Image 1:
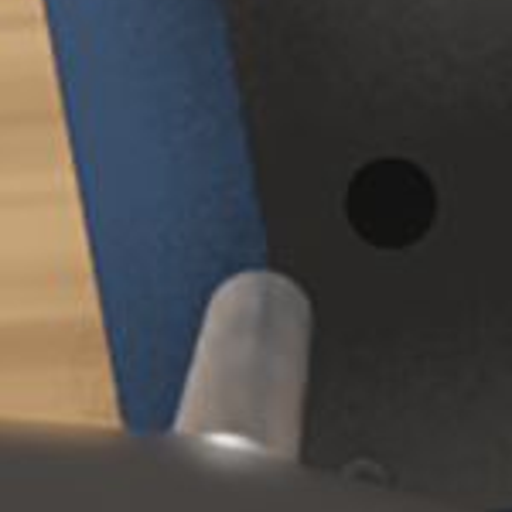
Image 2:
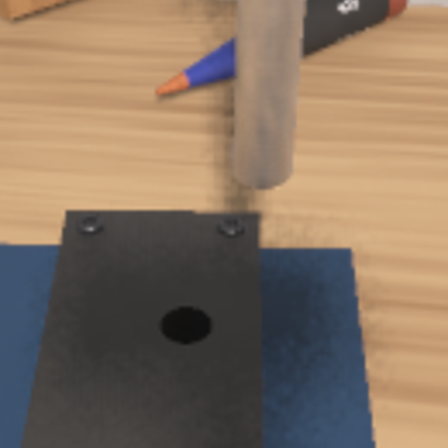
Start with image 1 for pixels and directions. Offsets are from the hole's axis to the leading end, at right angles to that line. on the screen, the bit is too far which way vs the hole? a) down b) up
a
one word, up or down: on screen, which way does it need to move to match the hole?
up
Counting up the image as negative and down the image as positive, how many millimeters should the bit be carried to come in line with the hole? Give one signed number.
-3.3 mm
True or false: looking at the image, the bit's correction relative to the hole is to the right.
True
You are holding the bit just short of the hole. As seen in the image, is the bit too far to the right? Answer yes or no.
No
